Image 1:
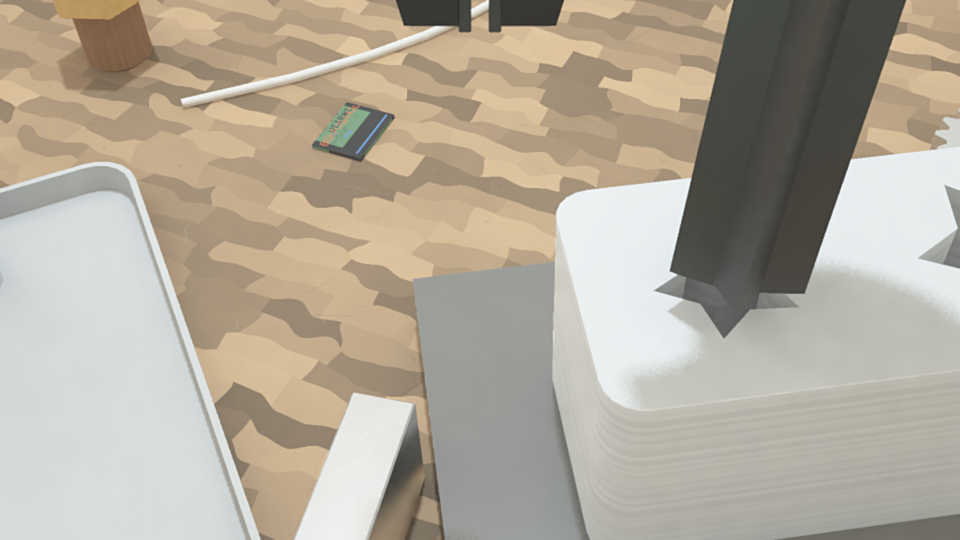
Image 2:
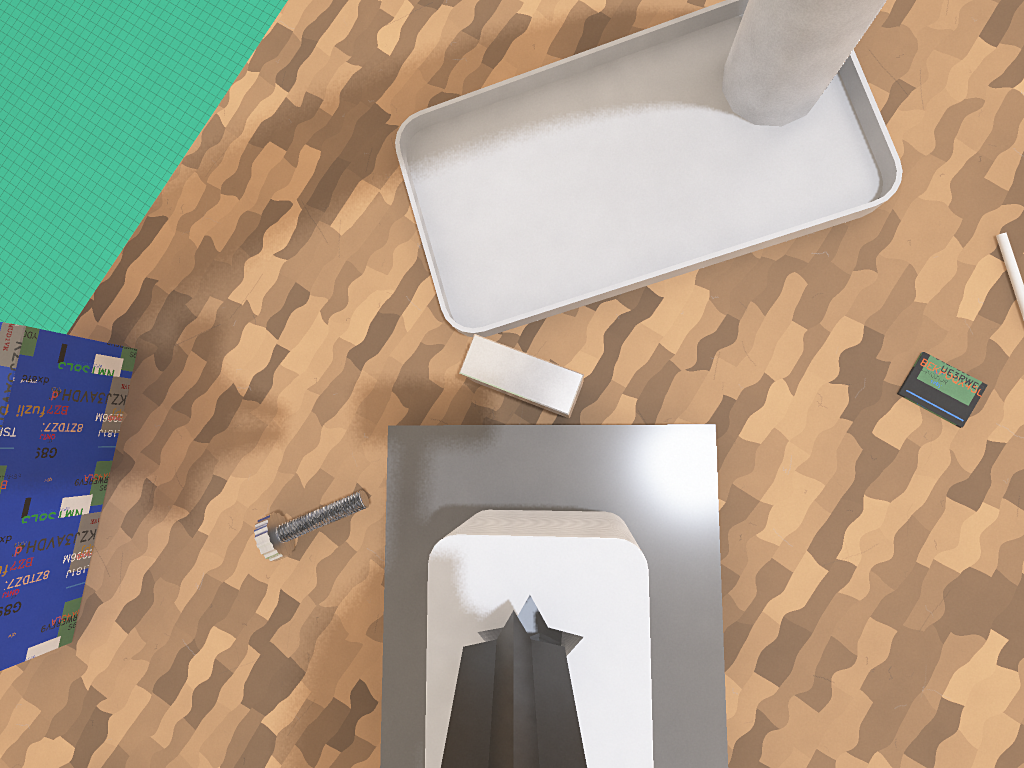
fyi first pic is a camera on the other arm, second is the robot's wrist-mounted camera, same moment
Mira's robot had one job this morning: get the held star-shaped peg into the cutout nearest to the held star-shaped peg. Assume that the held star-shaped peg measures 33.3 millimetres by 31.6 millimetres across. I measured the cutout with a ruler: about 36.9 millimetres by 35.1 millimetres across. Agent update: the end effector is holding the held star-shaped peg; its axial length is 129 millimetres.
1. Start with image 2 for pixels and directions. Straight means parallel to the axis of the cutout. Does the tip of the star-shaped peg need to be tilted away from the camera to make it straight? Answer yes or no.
yes
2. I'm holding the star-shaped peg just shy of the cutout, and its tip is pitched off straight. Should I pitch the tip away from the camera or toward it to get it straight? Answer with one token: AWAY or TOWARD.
AWAY
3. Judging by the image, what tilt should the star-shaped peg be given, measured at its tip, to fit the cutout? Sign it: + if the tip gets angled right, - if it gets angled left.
8°
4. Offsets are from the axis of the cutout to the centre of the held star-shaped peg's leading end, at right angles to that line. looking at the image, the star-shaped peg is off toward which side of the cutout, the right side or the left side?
the left side
